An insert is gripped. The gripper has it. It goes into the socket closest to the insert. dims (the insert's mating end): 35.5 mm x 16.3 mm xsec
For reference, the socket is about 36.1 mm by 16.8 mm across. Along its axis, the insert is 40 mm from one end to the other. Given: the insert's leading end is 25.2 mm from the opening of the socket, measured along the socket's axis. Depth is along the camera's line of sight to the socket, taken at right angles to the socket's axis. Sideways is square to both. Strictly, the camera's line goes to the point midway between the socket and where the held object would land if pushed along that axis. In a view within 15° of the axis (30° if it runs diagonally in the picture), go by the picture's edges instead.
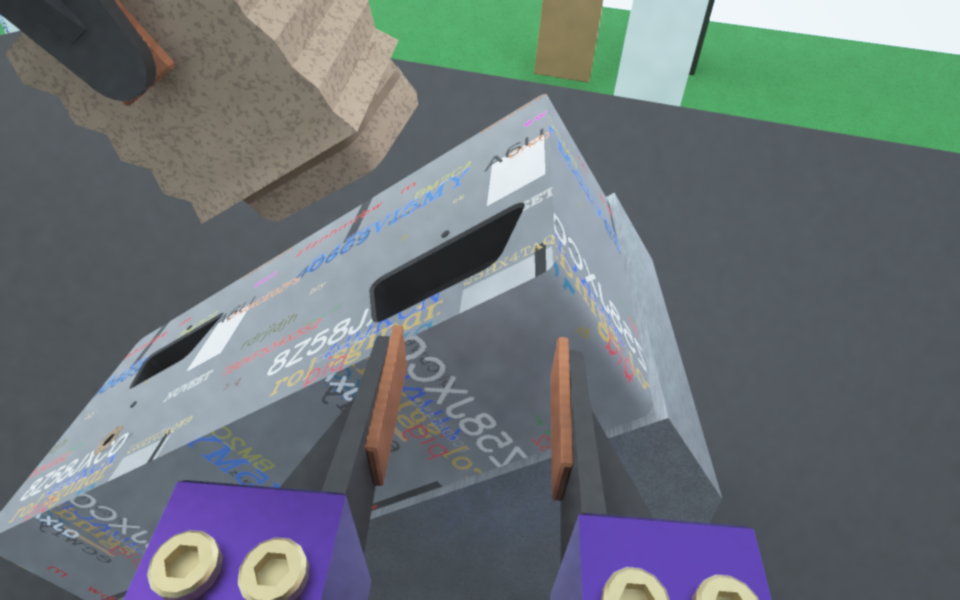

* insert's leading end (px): (334, 169)
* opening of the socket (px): (438, 267)
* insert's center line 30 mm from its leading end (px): (182, 15)
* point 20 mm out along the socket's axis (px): (370, 183)
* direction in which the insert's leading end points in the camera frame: [0.56, 0.58, 0.59]
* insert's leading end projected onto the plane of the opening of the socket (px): (422, 274)

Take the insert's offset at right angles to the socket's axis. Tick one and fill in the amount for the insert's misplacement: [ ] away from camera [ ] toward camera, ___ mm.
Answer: Away from camera, 2.0 mm

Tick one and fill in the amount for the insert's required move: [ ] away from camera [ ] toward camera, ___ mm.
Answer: Toward camera, 2.0 mm

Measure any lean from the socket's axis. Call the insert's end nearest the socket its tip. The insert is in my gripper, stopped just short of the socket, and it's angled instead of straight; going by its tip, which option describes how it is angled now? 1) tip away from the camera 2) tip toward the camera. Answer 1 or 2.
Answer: 1

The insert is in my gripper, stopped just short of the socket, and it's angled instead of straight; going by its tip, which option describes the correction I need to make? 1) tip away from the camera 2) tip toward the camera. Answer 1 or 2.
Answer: 2

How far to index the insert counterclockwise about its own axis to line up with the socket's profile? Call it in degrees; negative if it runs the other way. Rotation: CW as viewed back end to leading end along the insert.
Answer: 10

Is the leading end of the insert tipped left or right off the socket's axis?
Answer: right

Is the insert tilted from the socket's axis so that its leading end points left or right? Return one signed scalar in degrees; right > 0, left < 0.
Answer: 5

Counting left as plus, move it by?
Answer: -3.1 mm

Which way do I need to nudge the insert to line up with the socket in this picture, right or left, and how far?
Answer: Right, 3.1 mm
